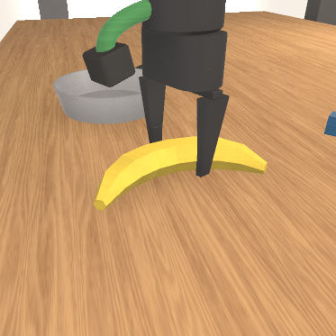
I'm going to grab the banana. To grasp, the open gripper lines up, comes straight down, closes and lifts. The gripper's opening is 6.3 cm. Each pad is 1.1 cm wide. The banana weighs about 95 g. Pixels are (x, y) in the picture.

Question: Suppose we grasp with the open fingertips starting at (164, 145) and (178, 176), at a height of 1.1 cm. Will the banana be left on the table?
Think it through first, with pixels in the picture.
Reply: Way in: clear.
The fingers overlap it by 1.8 cm from their tips.
Width at the pads: 3.5 cm
Once gripped, the pads press on it about 10° from head-on.
Weight: about 95 g
Center of mass: (175, 161), 1.0 cm horizontally from the middle of where it's gripped
The pads can hold that.
Answer: No
